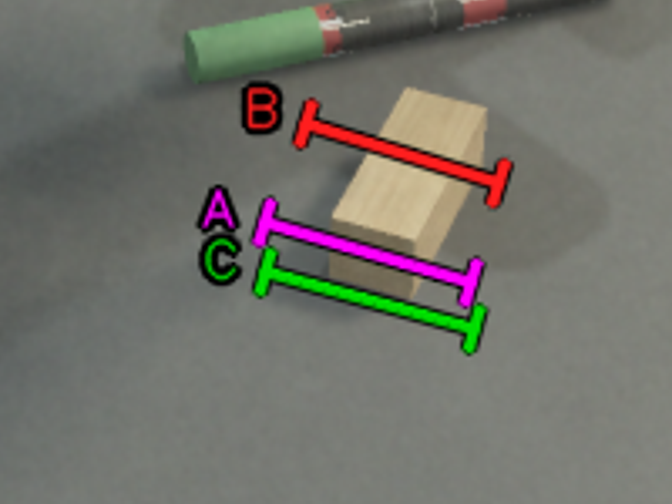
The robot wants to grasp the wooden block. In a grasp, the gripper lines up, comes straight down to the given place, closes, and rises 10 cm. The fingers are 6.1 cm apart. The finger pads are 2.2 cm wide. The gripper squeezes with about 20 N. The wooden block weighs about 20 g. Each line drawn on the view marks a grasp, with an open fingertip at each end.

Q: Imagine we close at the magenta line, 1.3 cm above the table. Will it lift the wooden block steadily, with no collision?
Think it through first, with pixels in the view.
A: Open fingertips: (265, 222) and (470, 282)
Way in: clear.
The fingers overlap it by 1.0 cm from their tips.
Width at the pads: 2.4 cm
Once gripped, the pads press on it head-on.
Weight: about 20 g
Center of mass: (409, 191), 2.7 cm horizontally from the middle of where it's gripped
The pads can hold that.
Answer: Yes
